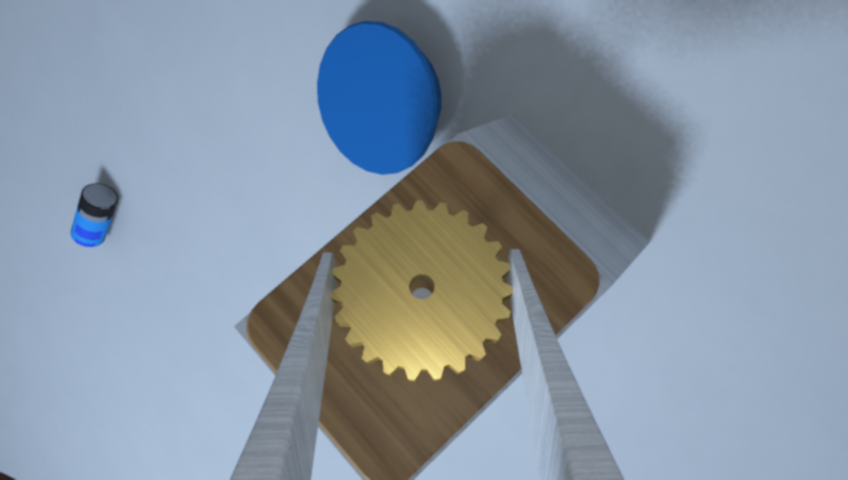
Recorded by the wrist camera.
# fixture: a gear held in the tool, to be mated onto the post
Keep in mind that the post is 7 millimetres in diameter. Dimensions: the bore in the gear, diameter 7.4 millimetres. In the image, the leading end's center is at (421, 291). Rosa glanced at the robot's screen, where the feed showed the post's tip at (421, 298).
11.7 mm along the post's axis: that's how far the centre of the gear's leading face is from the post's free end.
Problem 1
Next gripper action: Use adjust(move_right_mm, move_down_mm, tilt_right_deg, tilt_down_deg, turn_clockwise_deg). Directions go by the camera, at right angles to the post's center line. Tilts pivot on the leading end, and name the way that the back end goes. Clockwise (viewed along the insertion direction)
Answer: adjust(0.0, -0.1, 0, 0, 0)
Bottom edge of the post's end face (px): (421, 309)
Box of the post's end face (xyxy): [410, 288, 432, 309]
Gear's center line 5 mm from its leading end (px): (421, 288)
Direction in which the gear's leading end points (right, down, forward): [0.01, 0.28, 0.96]
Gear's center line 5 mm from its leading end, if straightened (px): (421, 288)
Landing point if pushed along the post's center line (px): (422, 299)
